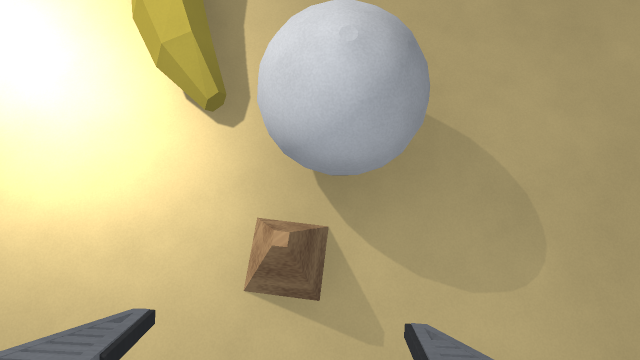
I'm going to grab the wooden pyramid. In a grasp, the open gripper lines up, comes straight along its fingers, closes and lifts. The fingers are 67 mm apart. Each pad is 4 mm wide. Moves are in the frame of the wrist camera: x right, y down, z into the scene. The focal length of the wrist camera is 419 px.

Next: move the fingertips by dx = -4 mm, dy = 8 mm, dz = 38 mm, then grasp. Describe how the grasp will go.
The fingers miss it, and close on air.
